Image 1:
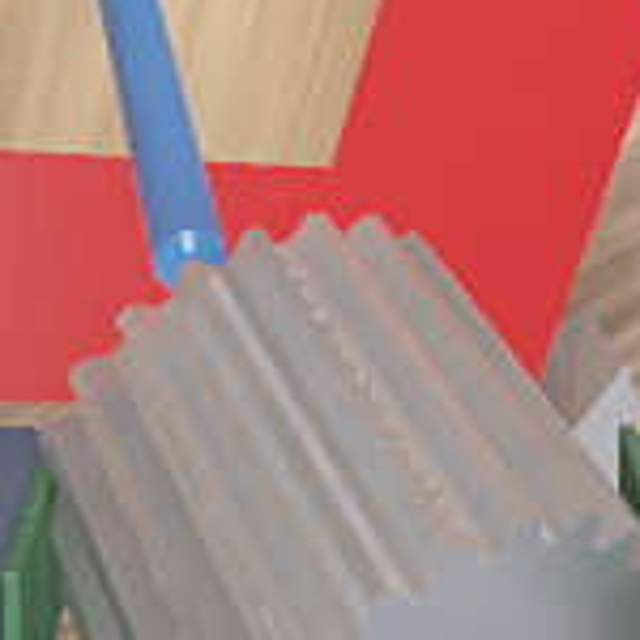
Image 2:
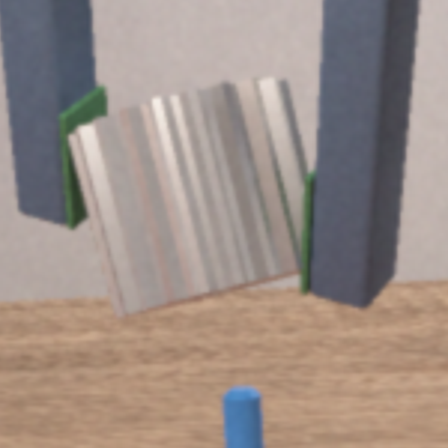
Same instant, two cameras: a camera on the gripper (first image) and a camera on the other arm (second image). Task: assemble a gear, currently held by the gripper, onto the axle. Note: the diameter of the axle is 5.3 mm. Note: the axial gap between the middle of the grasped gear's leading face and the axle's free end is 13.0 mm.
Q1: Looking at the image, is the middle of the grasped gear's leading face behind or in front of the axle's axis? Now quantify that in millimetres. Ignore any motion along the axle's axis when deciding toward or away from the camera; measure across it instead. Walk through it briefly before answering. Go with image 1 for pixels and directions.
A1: Image 1: leading end at (255, 408), axle at (192, 270)
Image 2: leading end at (223, 291), axle at (241, 388)
Let g be the gap along the axis, d the offset away from image 1's camera, and s the offset to the right in image 1
s ≈ 1.8 mm
In image 1 it looks 9.0 mm out along the axis: 0.68 g + 0.73 d - 0.01 s = 9.0
In image 2 it looks 12.9 mm out along the axis: 0.98 g + 0.18 d + 0.05 s = 12.9
Solving: g = 13.0 mm, d = 0.2 mm
Answer: 0.2 mm behind

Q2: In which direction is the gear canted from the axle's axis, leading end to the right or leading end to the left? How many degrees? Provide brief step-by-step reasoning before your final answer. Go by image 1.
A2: Leading end at (255, 408)
10 mm back along its center line: (327, 534)
If it were straight, that would be at (289, 541)
The difference has a component of 38.6 px to the right
At about 17.33 px/mm, that's 38.6 / 17.33 = 2.2 mm
Its back end leans asin(2.2 / 10) = 13° that way, so its leading end points to the left
Answer: 13° left

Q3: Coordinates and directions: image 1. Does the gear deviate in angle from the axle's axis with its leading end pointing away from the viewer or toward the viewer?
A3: Toward
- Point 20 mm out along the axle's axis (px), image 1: (248, 505)
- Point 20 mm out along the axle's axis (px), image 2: (232, 237)
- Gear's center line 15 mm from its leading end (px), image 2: (195, 178)
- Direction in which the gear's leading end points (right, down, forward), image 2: [0.24, 0.96, 0.16]
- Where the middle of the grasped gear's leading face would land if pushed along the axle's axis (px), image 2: (228, 388)
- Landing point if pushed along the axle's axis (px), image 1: (218, 265)

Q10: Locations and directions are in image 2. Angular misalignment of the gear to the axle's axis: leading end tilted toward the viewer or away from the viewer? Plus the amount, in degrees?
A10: 8° toward

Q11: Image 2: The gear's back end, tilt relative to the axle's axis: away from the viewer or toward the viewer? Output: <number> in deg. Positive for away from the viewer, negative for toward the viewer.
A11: 8
